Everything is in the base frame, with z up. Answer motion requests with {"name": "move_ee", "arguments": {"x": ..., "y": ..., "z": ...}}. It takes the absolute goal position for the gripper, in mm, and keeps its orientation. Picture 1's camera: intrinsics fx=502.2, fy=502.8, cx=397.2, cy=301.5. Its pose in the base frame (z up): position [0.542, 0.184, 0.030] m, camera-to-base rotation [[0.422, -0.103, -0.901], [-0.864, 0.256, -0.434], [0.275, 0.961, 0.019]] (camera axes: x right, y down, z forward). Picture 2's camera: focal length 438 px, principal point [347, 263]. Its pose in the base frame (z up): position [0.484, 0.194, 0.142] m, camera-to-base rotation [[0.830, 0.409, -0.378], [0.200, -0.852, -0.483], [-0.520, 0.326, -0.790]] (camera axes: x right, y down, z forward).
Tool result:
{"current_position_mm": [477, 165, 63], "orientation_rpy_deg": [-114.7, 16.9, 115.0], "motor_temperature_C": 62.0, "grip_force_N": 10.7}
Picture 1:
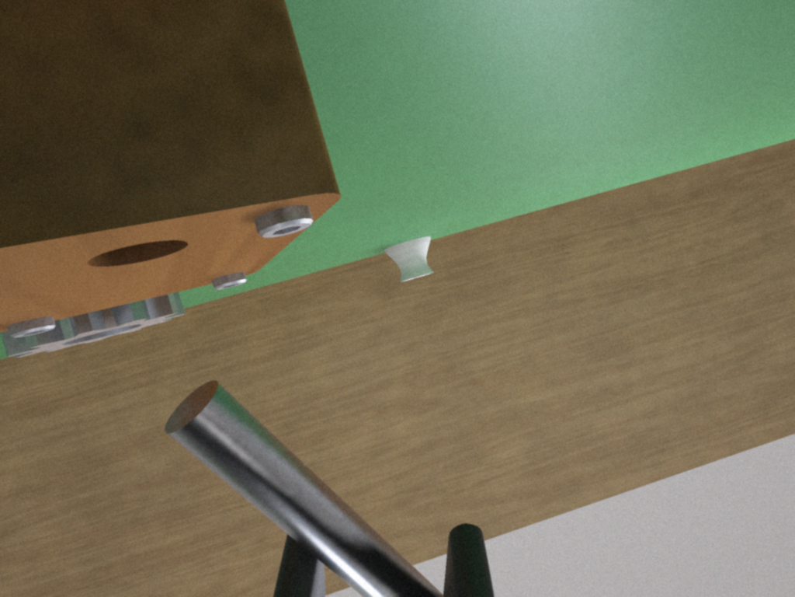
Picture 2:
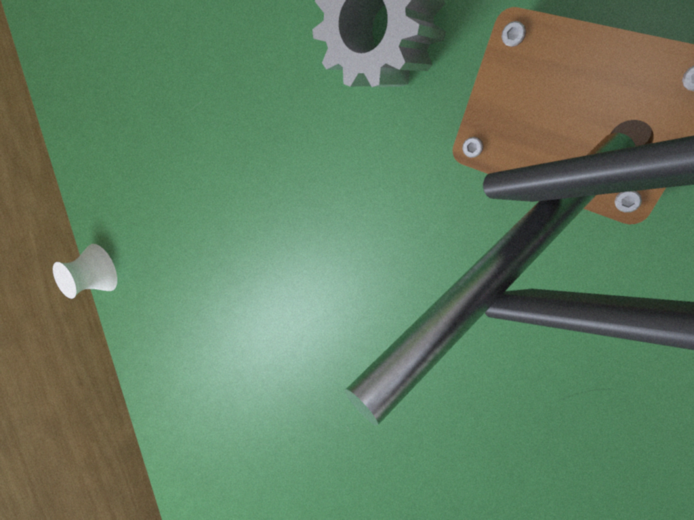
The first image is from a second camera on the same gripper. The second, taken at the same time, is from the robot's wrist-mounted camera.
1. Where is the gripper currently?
[477, 165, 63]
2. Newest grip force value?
10.7 N
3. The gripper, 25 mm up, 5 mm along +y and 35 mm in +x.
{"name": "move_ee", "arguments": {"x": 512, "y": 170, "z": 88}}
